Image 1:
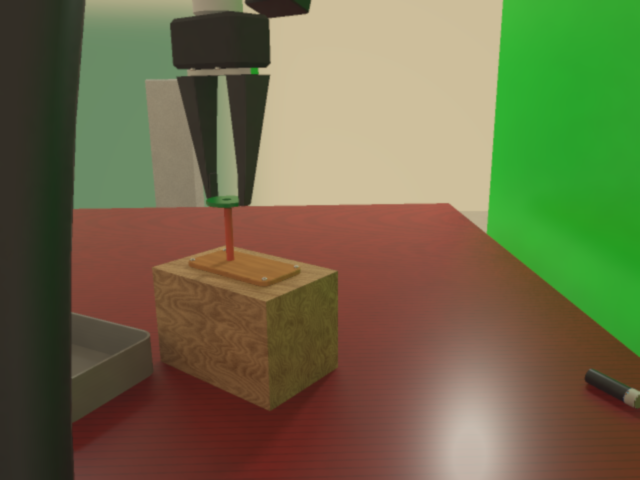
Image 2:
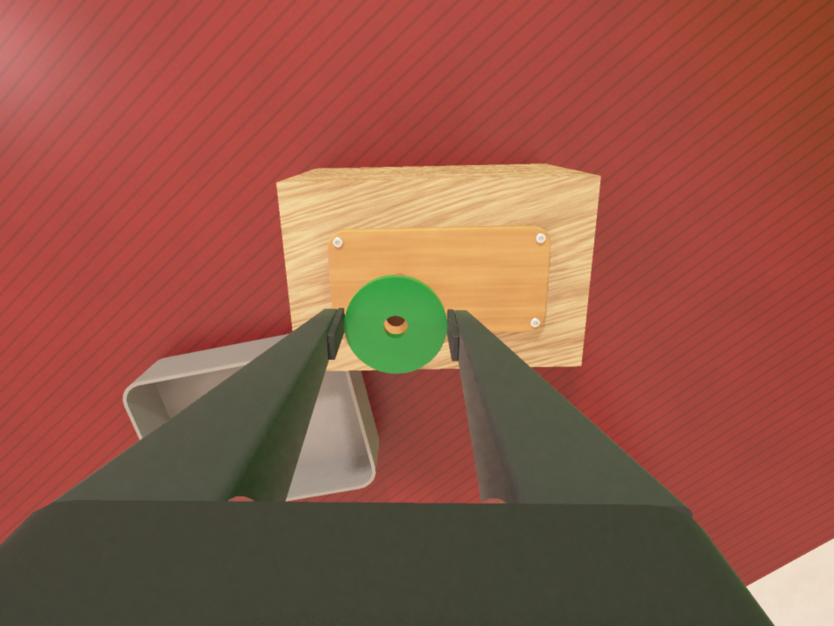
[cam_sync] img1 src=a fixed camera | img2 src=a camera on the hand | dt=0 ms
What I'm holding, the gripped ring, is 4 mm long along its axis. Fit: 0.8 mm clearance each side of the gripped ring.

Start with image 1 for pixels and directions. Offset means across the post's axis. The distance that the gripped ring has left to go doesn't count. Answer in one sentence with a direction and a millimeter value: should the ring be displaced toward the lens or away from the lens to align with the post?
It should be displaced 0.6 mm away from the lens.
